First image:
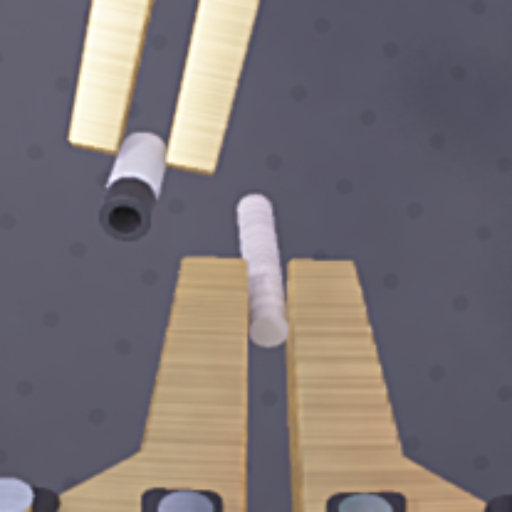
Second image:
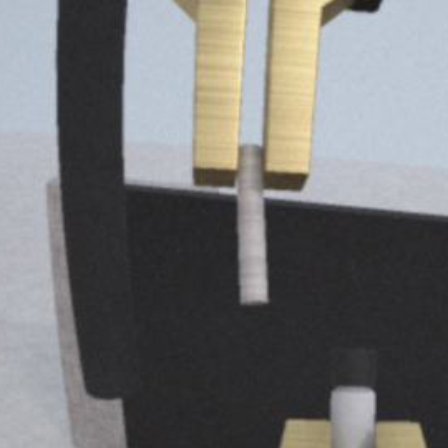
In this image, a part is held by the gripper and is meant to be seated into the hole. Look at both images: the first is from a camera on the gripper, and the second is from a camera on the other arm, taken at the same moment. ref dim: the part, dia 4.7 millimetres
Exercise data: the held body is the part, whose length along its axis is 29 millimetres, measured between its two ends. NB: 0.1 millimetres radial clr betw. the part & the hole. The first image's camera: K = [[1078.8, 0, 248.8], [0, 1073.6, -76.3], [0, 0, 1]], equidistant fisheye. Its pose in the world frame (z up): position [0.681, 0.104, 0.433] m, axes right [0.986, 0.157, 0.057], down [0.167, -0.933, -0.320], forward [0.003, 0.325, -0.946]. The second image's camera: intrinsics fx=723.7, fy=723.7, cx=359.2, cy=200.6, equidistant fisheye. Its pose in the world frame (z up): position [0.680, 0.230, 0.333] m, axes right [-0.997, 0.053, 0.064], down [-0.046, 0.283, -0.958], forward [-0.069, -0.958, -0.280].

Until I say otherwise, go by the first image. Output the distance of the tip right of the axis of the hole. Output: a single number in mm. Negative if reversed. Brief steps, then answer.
Tip at (254,209), hole at (124,220)
Gap along the axis ≈ 6.7 mm
Pushed straight in, it lands at (256,186)
Its miss has a component of 123.5 px right
Scale that way ≈ 6.79 px/mm
Offset = 123.5 / 6.79 = 18.2 mm
Answer: 18.2
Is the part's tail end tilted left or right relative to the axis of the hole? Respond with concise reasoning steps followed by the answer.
Tip at (254,209)
20 mm back along its center line: (264,289)
If it were straight, that would be at (249,287)
The difference has a component of 15.4 px right
At about 8.07 px/mm, that's 15.4 / 8.07 = 1.9 mm
Its tail end leans asin(1.9 / 20) = 5° that way, so its tip points left
Answer: Right
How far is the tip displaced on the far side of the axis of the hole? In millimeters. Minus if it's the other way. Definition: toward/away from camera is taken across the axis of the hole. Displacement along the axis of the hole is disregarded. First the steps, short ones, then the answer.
The first image: tip at (254,209), hole at (124,220)
The second image: tip at (254,302), hole at (354,350)
Let g be the gap along the axis, d the offset away from the first image's camera, and s the offset to the right in the first image
s ≈ 18.2 mm
In the first image it looks -6.5 mm out along the axis: 0.52 g + 0.85 d - 0.09 s = -6.5
In the second image it looks 7.7 mm out along the axis: 1.0 g - 0.09 d = 7.7
Solving: g = 6.8 mm, d = -9.9 mm
Answer: -9.9
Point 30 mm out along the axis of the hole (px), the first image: (90,336)
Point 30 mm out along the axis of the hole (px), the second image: (358,196)
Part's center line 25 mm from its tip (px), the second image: (249,167)
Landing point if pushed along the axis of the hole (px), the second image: (252,341)
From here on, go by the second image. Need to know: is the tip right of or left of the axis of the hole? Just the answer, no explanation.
Left
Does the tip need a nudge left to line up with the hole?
No
